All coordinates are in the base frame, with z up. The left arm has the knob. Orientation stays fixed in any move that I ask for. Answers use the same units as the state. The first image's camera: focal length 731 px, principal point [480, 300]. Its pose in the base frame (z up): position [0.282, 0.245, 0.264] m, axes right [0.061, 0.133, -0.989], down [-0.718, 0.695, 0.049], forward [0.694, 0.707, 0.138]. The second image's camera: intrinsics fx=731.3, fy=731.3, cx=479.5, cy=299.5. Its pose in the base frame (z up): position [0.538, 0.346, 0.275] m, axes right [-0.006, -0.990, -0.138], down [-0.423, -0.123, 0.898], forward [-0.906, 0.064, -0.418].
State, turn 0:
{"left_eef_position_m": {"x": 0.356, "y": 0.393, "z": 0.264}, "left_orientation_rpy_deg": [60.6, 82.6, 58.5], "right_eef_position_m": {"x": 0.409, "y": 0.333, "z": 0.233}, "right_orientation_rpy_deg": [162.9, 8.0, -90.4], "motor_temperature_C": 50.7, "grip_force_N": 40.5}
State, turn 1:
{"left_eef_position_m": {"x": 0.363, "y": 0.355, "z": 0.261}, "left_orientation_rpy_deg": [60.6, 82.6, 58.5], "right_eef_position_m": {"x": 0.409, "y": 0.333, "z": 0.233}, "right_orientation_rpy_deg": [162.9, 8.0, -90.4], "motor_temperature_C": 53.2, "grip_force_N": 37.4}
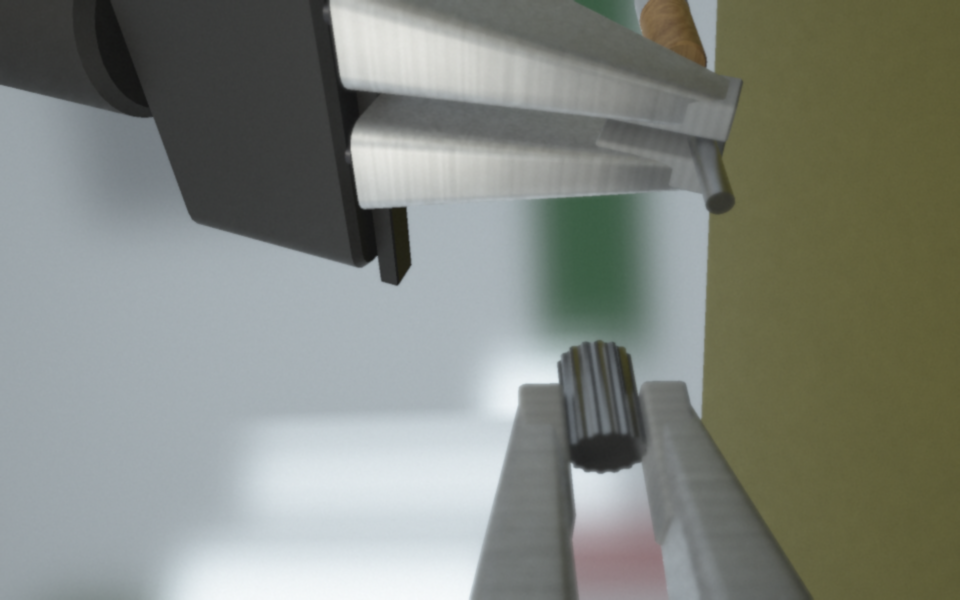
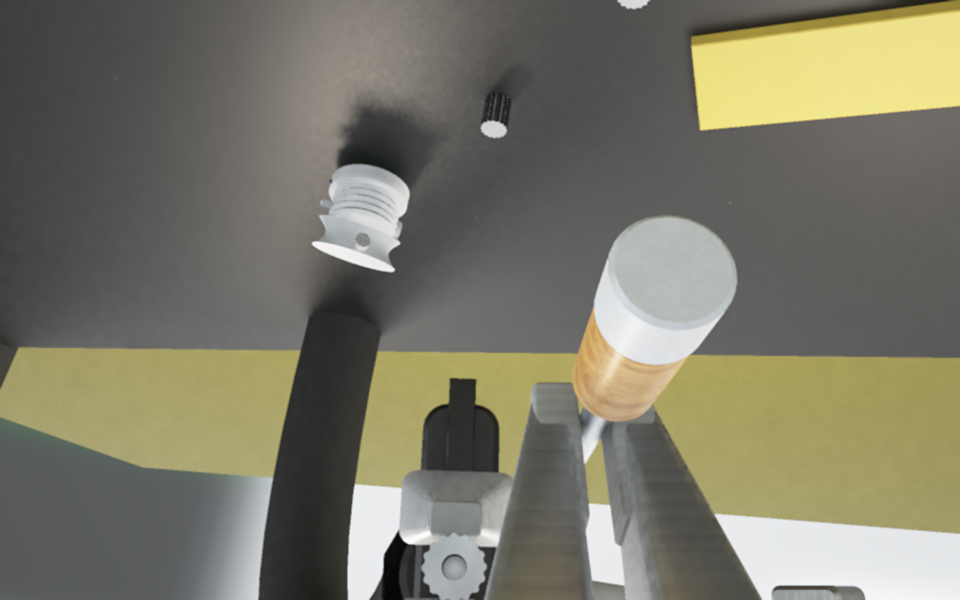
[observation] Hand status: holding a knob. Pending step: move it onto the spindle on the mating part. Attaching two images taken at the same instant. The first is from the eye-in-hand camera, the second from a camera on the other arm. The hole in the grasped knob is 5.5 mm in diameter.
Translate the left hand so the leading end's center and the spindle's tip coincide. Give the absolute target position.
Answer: {"x": 0.381, "y": 0.333, "z": 0.237}
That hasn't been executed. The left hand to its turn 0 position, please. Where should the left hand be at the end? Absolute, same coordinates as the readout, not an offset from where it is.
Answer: {"x": 0.356, "y": 0.393, "z": 0.264}
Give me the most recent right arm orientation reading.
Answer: [162.9, 8.0, -90.4]
